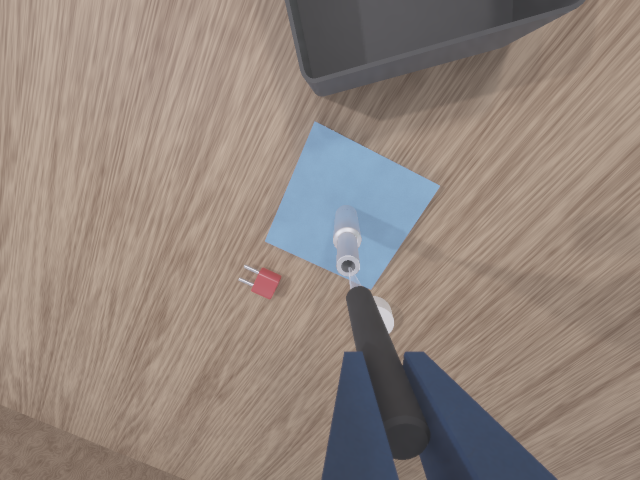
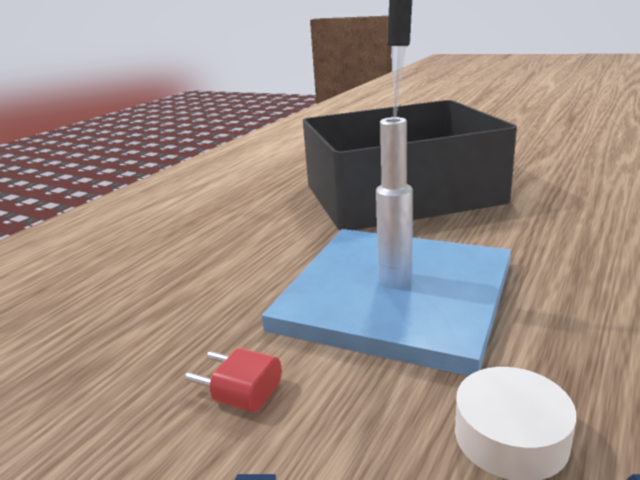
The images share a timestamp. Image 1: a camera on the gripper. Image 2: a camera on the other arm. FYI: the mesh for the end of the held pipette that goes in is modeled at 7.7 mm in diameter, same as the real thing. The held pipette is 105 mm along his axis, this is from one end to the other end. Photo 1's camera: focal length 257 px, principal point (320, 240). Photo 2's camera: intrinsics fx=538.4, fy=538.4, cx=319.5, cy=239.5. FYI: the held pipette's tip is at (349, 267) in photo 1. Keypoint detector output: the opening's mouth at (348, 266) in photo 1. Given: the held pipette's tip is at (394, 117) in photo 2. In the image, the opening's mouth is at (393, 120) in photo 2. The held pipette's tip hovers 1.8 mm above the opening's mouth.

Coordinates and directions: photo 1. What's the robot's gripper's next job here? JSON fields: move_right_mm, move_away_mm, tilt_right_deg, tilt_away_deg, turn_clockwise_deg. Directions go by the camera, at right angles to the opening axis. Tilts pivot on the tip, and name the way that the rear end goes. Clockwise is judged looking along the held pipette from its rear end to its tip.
{"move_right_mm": -1.0, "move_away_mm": -0.1, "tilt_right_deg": -5, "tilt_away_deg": 8, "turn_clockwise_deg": 0}
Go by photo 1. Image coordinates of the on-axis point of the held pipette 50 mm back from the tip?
(363, 310)
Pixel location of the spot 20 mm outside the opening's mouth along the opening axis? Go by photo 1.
(348, 284)
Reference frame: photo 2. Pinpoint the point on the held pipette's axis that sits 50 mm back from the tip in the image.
(399, 22)
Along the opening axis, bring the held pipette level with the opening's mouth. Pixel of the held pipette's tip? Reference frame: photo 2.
(395, 120)
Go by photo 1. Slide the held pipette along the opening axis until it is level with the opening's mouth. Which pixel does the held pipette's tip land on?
(349, 266)
